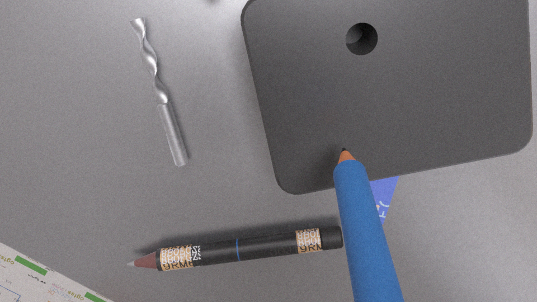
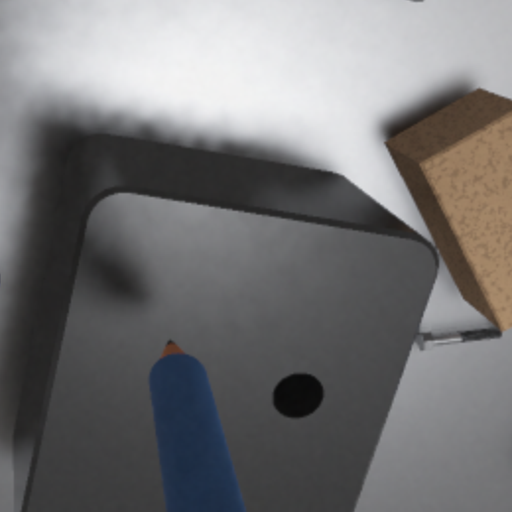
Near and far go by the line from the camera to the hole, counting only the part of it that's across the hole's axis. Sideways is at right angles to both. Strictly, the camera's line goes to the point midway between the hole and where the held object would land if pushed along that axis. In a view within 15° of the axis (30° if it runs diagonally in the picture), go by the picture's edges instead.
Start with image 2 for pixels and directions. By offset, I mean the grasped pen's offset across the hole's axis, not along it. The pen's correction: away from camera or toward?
Away from the camera.
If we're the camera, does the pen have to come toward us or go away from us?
away from us
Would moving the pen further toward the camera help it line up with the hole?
No
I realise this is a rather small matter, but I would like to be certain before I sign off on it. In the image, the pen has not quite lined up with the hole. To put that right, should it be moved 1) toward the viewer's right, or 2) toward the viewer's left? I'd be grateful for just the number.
1
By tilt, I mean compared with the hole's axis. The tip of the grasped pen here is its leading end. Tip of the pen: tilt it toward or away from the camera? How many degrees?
Toward, 6°
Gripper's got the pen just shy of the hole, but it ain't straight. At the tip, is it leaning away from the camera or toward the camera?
Away
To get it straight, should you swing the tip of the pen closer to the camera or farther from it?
closer
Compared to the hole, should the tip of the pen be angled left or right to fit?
Left.
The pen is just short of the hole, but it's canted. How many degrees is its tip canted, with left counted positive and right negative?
-3°
